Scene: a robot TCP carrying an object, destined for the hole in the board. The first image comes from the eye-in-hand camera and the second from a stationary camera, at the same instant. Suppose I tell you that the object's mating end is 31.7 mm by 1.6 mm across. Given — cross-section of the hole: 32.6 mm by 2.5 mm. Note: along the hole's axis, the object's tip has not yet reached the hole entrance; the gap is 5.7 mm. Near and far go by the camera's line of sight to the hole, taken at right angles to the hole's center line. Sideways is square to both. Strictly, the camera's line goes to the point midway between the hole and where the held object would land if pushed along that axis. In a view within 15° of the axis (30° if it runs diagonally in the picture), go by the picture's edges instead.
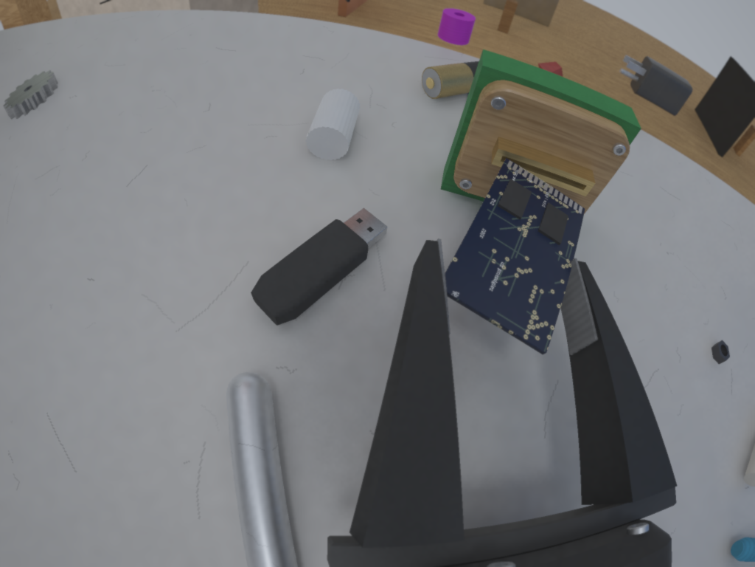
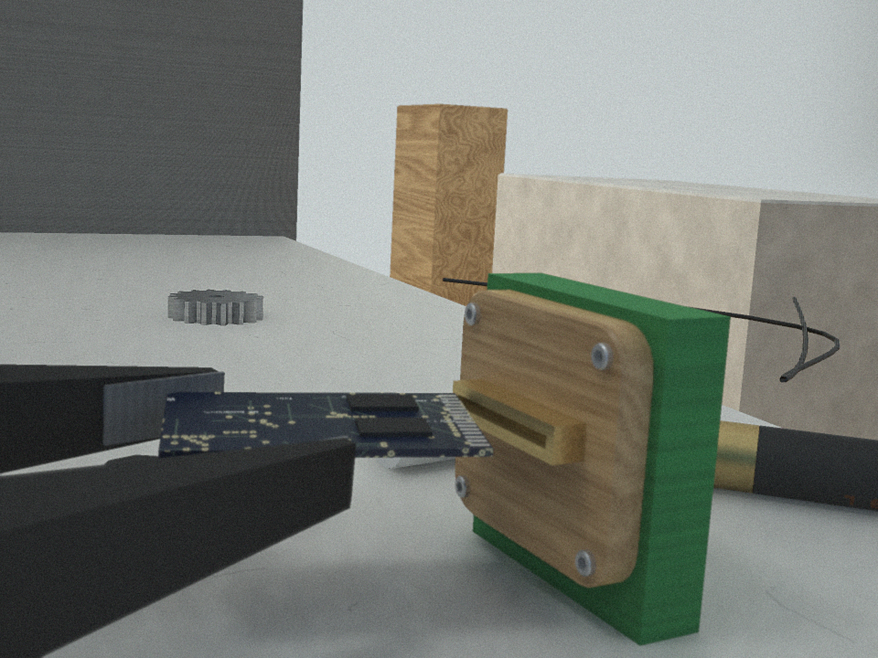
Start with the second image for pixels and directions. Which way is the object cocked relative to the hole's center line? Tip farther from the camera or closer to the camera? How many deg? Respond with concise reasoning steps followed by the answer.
If it were straight, the object would be seen about 60° from end-on
It's seen about 76° from end-on
Its back end leans 76 - 60 = 16° farther from the camera, so its tip points closer to the camera
=> 16 deg closer

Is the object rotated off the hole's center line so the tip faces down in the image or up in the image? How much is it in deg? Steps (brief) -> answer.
Tip at (473, 422)
50 mm back along its center line: (205, 423)
If it were straight, that would be at (217, 446)
The difference has a component of 24.7 px up in the image
At about 5.73 px/mm, that's 24.7 / 5.73 = 4.3 mm
Its back end leans asin(4.3 / 50) = 5° that way, so its tip points down in the image
=> 5 deg down

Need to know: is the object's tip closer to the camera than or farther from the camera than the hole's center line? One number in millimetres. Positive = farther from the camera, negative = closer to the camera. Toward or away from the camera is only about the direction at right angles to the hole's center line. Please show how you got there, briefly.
The second image: tip at (473, 422), hole at (498, 419)
The first image: tip at (545, 184), hole at (545, 173)
Let g be the gap along the axis, d the offset away from the second image's camera, and s the offset downward in the second image
s ≈ 0.0 mm
In the second image it looks 4.9 mm out along the axis: 0.85 g + 0.52 d = 4.9
In the first image it looks -0.2 mm across the axis (right is positive): -0.98 d - 0.21 s = -0.2
Solving: g = 5.6 mm, d = 0.2 mm
=> 0.2

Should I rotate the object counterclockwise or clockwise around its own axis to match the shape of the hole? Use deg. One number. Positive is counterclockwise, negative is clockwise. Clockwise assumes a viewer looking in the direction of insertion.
4

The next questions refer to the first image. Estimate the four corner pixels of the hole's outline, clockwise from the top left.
(502, 155), (586, 185), (583, 190), (500, 161)

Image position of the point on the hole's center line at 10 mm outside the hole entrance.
(547, 193)

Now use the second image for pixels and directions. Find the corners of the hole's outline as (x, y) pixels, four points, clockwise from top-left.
(458, 394), (546, 435), (545, 449), (457, 405)

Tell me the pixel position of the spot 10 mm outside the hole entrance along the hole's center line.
(453, 423)

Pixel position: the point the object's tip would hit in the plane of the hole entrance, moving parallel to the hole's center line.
(498, 420)

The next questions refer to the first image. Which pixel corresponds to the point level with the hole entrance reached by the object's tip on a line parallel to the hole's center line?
(544, 173)
